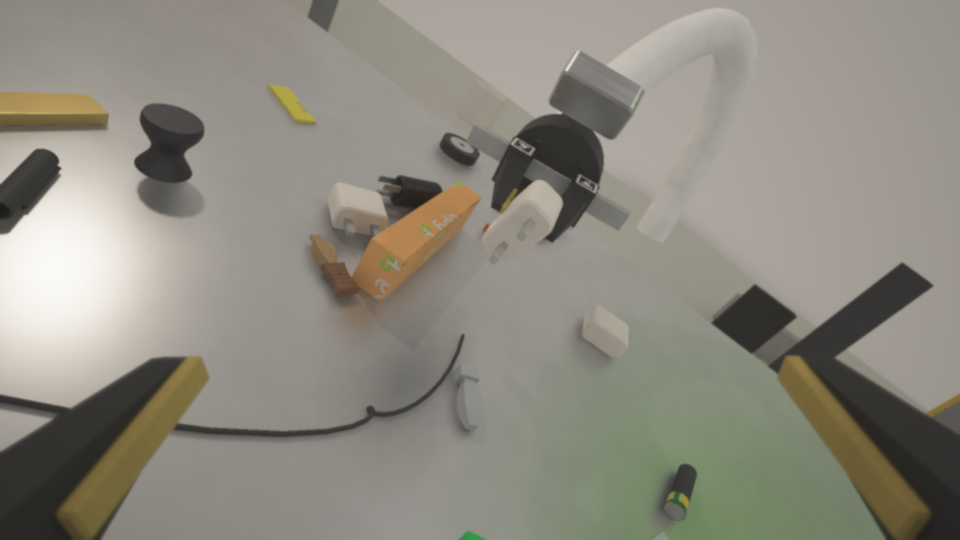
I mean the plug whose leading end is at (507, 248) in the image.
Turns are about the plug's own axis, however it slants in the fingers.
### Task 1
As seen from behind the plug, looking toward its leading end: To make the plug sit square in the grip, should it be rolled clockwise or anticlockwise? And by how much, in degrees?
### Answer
17.2 degrees clockwise
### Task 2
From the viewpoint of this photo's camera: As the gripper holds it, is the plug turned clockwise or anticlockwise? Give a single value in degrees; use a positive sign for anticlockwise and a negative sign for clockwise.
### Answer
-17.2
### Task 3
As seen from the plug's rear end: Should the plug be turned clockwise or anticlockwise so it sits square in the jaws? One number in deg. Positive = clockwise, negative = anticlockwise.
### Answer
17.2
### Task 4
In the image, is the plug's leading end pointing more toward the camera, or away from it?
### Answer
Toward
